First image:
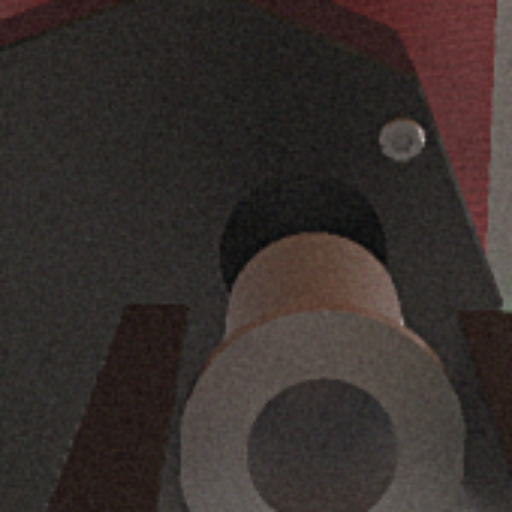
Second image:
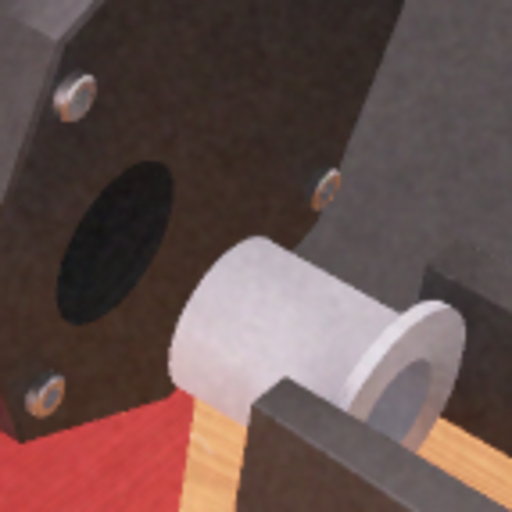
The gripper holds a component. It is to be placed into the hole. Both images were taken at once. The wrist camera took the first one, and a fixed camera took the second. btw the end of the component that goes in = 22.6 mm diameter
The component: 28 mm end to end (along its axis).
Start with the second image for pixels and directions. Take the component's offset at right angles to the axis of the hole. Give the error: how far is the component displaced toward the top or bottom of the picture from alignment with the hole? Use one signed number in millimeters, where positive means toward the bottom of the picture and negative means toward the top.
+1 mm

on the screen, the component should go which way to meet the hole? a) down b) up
b
